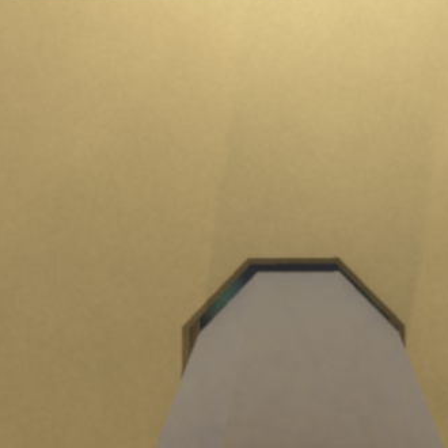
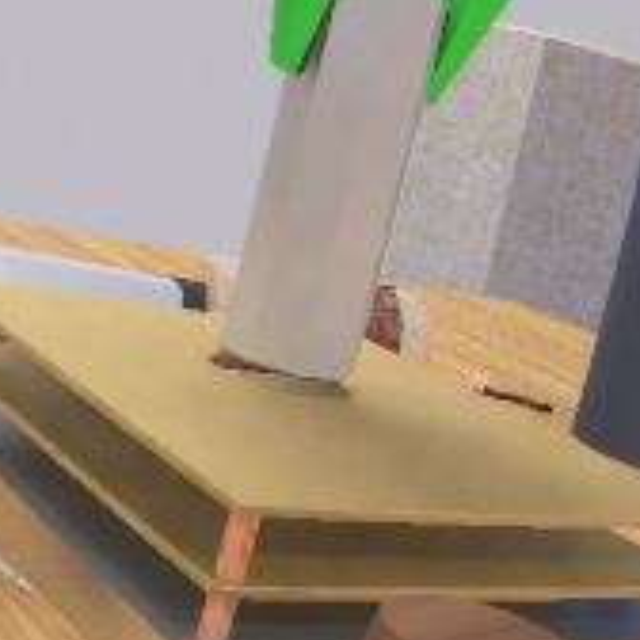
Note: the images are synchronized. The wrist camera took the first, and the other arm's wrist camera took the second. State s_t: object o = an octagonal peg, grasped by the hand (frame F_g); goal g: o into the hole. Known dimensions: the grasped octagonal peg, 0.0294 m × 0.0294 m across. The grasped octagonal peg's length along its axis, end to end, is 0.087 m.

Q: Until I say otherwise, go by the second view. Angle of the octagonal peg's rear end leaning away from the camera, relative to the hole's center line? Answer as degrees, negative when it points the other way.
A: 0

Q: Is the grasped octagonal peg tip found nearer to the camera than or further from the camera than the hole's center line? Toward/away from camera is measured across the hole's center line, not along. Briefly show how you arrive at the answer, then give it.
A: The second view: leading end at [285, 363], hole at [281, 374]
The first view: leading end at [299, 374], hole at [293, 374]
Let g be the gap along the axis, d the offset away from the second view's camera, and s the offset to the right in the second view
s ≈ 0.2 mm
In the second view it looks 2.6 mm out along the axis: 0.98 g + 0.2 d = 2.6
In the first view it looks -0.1 mm out along the axis: 0.27 g - 0.8 d + 0.54 s = -0.1
Solving: g = 2.4 mm, d = 1.1 mm
Answer: Further

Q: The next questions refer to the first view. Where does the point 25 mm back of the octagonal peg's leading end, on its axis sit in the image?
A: [299, 435]

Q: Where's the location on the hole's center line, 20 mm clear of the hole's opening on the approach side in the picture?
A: [292, 420]

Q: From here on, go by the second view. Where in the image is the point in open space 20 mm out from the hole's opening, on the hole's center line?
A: [303, 287]

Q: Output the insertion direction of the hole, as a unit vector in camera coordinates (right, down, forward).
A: [-0.22, 0.97, 0.09]

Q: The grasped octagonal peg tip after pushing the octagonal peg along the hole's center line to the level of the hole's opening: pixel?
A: [282, 373]

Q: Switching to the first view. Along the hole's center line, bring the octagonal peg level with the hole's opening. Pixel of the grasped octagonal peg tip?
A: [299, 369]
